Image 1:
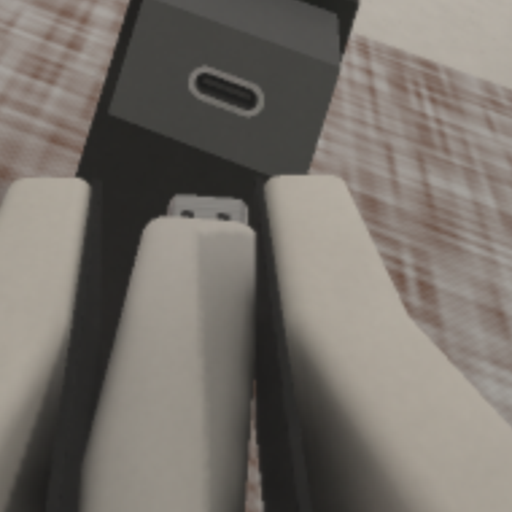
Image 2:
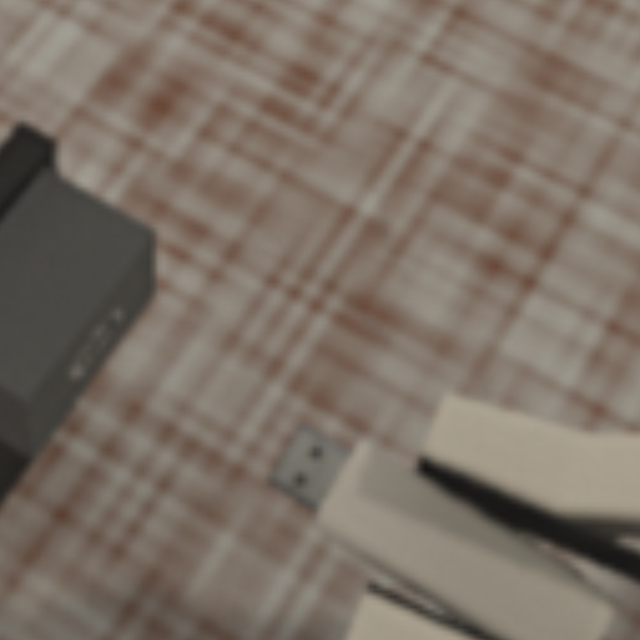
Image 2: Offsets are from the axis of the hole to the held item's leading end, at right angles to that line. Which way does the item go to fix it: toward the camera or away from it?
Away from the camera, 1.1 mm.
